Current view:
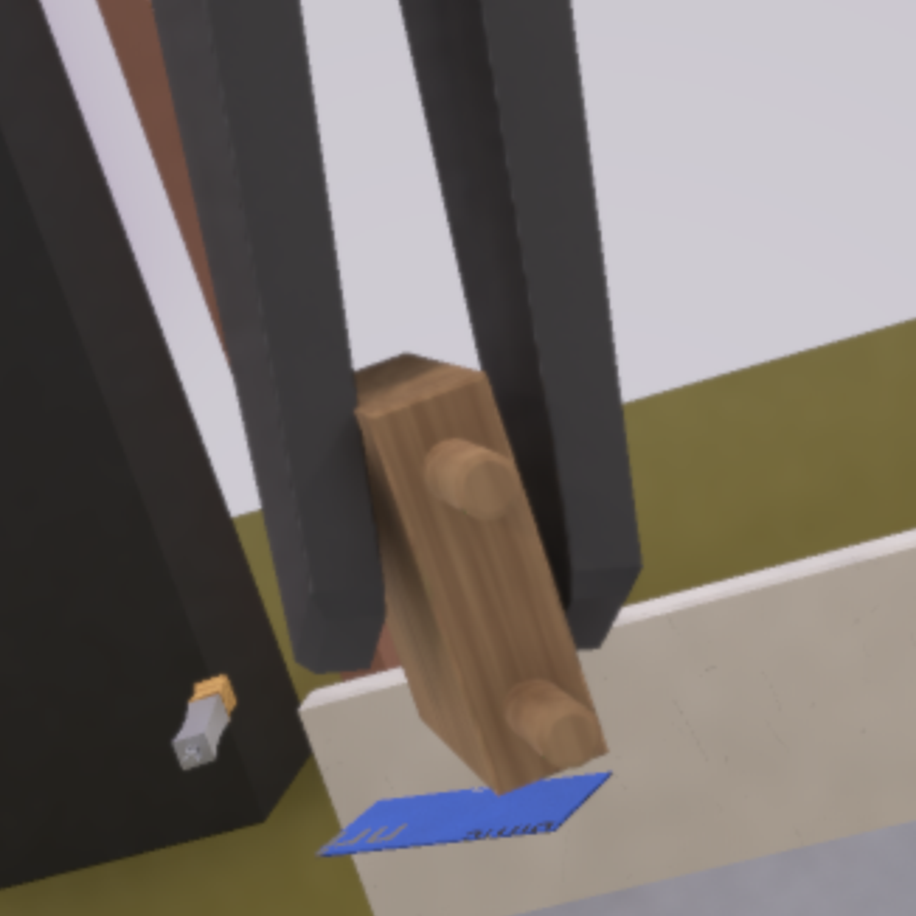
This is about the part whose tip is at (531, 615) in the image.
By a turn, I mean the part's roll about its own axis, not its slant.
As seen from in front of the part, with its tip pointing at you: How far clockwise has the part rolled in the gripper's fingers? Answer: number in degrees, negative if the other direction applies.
-16
